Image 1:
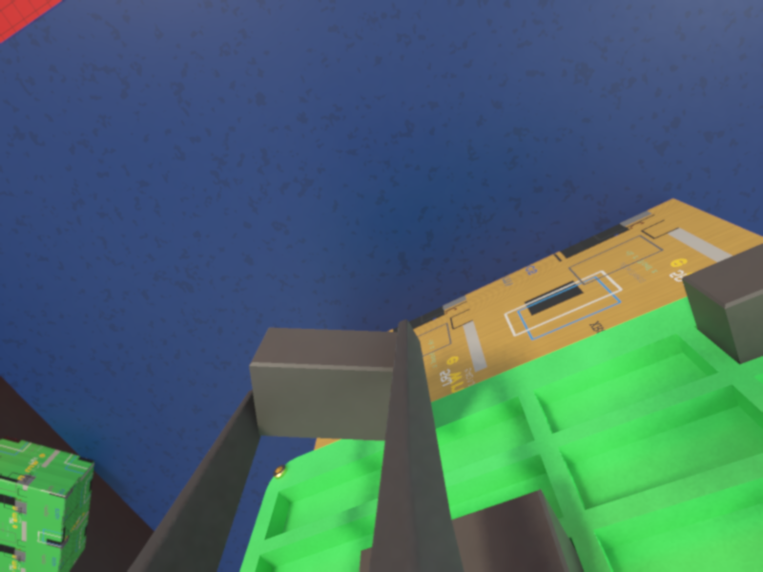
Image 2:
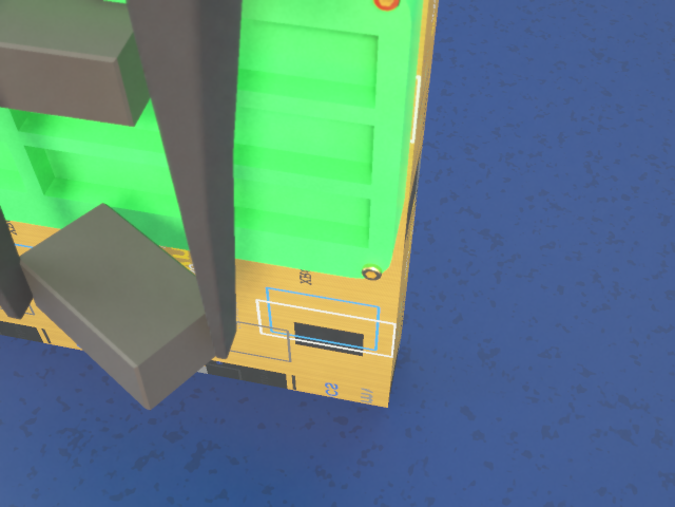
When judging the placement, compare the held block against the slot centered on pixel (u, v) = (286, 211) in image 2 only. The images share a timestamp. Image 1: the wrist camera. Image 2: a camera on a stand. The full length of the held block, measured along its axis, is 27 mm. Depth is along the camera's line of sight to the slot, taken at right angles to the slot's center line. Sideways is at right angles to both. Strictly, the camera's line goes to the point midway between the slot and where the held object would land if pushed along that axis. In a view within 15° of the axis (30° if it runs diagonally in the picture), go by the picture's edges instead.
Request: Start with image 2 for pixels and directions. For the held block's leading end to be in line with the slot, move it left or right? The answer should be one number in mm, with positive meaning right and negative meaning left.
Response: +24.0
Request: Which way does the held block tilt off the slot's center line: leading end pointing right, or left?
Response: right
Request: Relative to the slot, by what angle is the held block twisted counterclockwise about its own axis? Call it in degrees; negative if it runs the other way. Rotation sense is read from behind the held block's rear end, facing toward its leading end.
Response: -1
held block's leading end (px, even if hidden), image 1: (340, 417)
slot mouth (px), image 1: (325, 493)
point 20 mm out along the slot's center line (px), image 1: (294, 456)
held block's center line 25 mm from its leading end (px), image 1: (337, 352)
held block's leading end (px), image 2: (167, 271)
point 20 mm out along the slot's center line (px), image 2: (268, 266)
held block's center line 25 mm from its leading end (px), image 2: (88, 329)
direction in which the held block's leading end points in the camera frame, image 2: [0.67, -0.55, 0.50]
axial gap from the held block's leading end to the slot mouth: 29.1 mm
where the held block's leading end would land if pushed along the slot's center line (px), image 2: (202, 191)
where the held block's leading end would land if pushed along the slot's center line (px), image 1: (384, 477)
